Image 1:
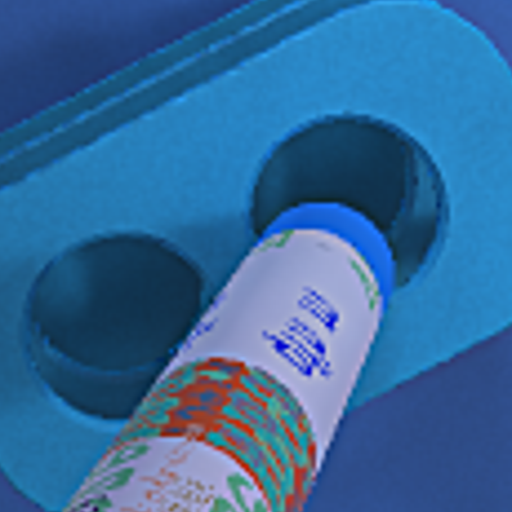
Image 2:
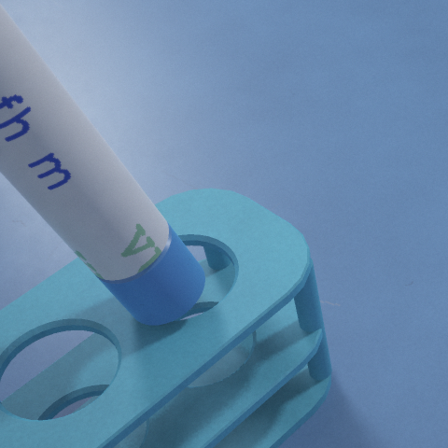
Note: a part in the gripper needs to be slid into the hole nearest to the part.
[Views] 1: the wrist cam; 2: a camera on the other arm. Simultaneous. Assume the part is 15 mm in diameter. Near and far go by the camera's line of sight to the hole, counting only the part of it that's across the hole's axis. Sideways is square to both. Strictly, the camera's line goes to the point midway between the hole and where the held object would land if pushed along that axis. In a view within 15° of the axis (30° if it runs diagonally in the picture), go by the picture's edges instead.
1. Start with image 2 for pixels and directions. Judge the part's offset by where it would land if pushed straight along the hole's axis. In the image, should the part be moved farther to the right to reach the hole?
Yes
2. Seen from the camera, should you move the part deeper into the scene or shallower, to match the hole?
Deeper
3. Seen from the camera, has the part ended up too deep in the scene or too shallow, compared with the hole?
Too shallow
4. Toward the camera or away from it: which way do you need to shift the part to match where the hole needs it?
Away
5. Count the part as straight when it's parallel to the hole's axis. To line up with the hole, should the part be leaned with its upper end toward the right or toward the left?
Its upper end should be leaned toward the right.
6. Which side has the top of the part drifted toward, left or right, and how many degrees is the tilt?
Left, 15°
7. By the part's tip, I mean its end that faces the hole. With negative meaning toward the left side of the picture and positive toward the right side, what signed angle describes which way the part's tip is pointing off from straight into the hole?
+15°
